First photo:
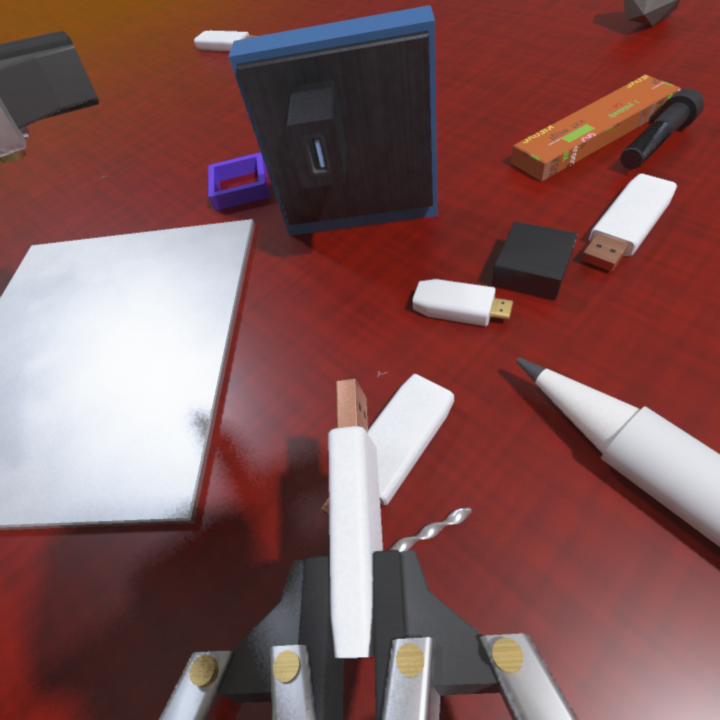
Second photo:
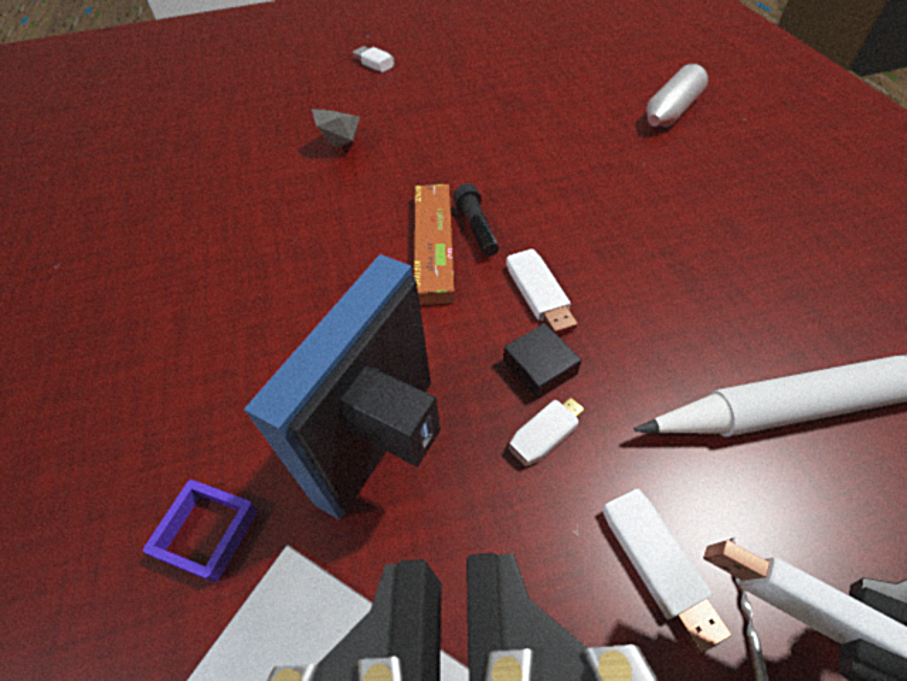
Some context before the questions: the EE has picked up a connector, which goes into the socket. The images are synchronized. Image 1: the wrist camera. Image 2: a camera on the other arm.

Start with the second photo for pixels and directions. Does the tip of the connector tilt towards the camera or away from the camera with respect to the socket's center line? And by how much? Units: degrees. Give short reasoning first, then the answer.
If it were straight, the connector would be seen about 103° from end-on
It's seen about 110° from end-on
Its back end leans 110 - 103 = 7° away from the camera, so its tip points towards the camera
Answer: 7° towards

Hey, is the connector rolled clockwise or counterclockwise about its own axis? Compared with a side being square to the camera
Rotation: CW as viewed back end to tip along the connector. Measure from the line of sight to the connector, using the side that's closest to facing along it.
clockwise

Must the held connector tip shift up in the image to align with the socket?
no

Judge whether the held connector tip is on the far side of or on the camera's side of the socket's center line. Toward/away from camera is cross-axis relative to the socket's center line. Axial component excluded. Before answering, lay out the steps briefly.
The second photo: tip at [714, 549], socket at [426, 433]
The first photo: tip at [351, 389], socket at [317, 155]
Let g be the gap along the axis, d the offset away from the second photo's camera, and s the offset downward in the second photo
s ≈ -6.1 mm
In the second photo it looks 87.1 mm out along the axis: 0.96 g + 0.3 d + 0.01 s = 87.1
In the first photo it looks 11.0 mm across the axis (right is positive): 0.61 d - 0.79 s = 11.0
Solving: g = 87.6 mm, d = 10.1 mm
Answer: far side

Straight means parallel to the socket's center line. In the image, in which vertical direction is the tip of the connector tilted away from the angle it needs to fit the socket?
Up

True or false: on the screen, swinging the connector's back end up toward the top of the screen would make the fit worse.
False
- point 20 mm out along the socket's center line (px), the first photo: [315, 192]
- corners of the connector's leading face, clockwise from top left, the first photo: [336, 380], [355, 377], [366, 397], [348, 399]
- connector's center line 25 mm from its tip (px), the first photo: [355, 497]
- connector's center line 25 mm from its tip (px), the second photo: [803, 597]
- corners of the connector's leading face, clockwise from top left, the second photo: [706, 544], [726, 538], [722, 554], [702, 559]
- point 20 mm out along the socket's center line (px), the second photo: [482, 460]
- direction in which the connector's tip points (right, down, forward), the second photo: [-0.87, -0.45, 0.20]
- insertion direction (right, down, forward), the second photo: [-0.87, -0.36, 0.32]
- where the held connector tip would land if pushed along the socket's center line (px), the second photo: [442, 420]
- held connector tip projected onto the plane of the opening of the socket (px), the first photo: [348, 170]

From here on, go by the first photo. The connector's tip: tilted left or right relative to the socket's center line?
left

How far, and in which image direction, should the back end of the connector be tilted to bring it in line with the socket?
2° to the left
